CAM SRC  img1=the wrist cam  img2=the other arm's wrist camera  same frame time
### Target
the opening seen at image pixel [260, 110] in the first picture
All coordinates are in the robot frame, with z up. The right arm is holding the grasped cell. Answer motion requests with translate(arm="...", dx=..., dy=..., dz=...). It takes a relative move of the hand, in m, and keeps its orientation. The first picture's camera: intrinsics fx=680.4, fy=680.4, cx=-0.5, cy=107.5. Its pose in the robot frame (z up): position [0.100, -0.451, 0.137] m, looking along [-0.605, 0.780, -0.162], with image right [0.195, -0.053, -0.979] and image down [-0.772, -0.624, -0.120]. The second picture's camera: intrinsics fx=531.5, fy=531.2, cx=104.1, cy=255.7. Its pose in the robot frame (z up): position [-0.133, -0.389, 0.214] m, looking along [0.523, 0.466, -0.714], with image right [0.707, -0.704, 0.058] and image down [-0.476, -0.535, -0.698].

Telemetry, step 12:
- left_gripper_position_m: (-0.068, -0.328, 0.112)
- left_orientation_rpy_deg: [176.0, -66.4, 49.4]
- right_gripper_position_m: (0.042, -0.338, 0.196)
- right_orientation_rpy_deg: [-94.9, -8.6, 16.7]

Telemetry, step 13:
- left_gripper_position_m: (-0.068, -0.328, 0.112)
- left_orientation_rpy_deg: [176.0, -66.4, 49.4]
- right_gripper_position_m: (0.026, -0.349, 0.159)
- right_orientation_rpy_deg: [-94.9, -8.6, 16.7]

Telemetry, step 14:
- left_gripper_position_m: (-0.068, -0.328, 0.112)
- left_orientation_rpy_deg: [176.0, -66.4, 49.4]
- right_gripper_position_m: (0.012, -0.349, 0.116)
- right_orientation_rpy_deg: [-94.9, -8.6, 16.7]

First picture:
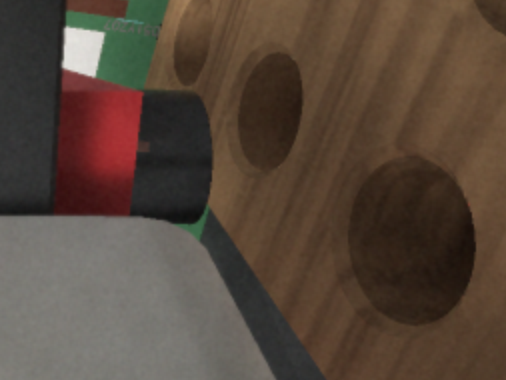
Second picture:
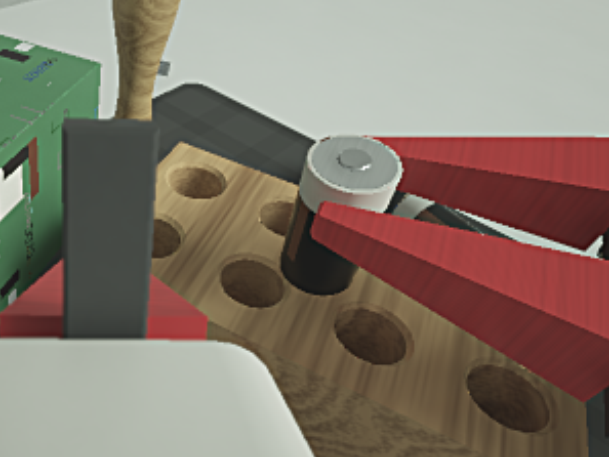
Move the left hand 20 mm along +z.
translate(arm="left", dx=0.000, dy=0.000, dz=0.020)
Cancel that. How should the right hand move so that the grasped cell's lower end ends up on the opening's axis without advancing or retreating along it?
translate(arm="right", dx=-0.001, dy=0.020, dz=0.000)
